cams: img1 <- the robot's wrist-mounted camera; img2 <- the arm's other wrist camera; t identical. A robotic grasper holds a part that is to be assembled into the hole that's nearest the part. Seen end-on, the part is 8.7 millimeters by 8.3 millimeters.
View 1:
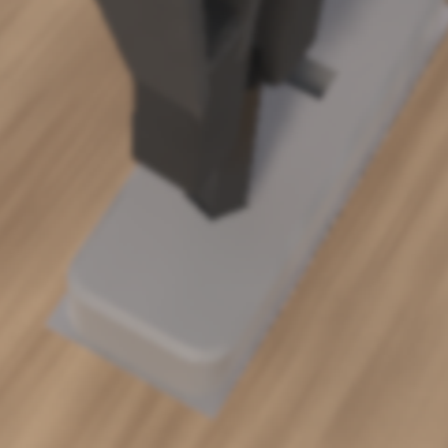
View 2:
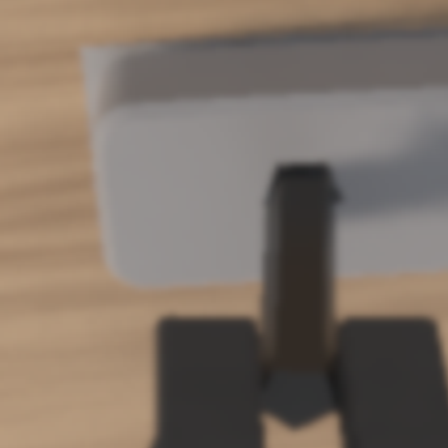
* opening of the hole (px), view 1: [217, 191]
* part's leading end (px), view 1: [221, 190]
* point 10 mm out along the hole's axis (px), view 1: [222, 156]
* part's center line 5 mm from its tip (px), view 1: [222, 175]
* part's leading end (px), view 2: [301, 203]
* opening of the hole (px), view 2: [303, 192]
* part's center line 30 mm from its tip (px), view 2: [297, 362]
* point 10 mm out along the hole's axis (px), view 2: [308, 238]
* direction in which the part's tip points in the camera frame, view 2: [0.04, -0.64, 0.76]
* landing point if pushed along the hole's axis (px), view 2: [300, 197]
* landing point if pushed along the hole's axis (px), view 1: [220, 195]
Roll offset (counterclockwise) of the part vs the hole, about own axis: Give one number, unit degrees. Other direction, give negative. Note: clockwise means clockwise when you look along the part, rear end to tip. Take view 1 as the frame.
-4
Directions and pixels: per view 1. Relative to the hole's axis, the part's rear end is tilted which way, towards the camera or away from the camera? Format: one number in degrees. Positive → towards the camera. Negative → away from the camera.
+4
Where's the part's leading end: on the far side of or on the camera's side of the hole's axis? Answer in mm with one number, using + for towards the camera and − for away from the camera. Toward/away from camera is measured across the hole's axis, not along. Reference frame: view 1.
+1
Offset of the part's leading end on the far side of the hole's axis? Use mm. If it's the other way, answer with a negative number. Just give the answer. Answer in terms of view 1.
-1
